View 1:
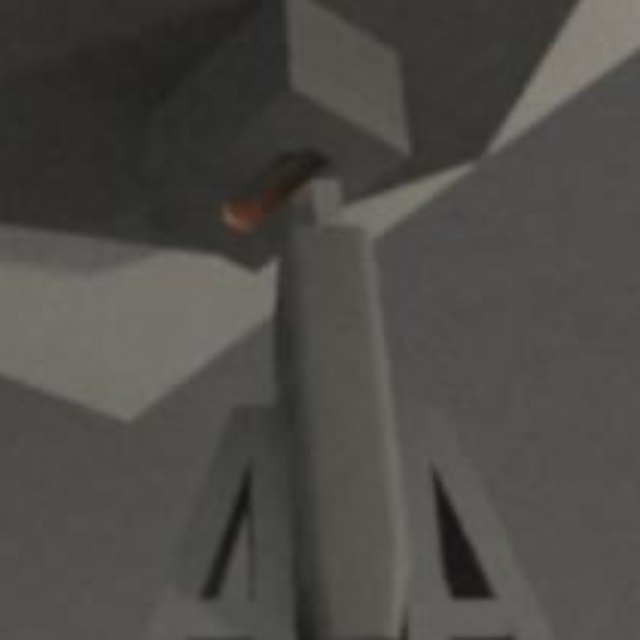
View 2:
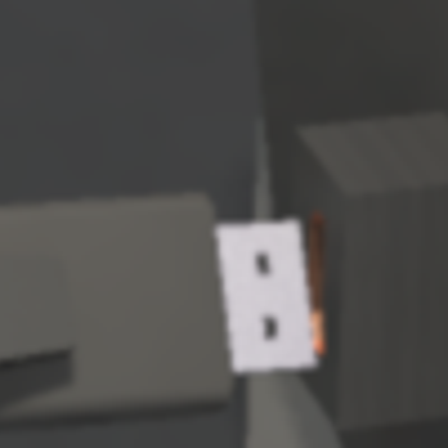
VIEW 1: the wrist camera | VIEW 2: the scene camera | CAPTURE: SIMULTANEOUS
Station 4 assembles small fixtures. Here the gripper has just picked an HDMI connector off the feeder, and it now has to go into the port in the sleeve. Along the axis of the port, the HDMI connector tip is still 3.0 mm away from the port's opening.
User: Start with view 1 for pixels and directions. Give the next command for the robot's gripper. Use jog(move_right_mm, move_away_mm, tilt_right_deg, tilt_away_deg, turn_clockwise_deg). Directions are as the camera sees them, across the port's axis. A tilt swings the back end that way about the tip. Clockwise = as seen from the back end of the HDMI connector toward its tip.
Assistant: jog(-4.1, -2.7, -2, 2, 37)
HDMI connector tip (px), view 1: (312, 224)
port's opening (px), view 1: (272, 187)
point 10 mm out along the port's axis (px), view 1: (274, 262)
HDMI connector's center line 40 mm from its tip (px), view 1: (343, 562)
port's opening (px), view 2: (315, 278)
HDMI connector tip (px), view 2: (301, 297)
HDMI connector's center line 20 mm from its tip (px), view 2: (103, 312)
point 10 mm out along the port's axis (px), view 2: (217, 290)
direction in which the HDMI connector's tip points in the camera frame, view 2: [0.93, -0.04, 0.35]
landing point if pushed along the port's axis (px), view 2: (331, 294)
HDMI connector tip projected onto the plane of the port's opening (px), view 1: (311, 202)

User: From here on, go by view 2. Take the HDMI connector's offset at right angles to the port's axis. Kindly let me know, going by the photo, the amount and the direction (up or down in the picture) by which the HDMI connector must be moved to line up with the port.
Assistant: Up, 2 mm

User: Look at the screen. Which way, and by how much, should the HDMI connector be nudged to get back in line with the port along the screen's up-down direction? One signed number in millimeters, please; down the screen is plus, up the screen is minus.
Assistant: -2 mm

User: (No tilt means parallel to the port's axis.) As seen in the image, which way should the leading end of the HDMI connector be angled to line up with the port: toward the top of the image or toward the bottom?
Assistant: top

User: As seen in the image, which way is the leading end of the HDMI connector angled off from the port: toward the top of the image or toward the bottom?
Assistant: bottom

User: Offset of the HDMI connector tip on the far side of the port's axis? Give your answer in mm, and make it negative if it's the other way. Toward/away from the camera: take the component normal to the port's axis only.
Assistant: -5

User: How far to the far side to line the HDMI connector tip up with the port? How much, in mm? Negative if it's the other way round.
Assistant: 5
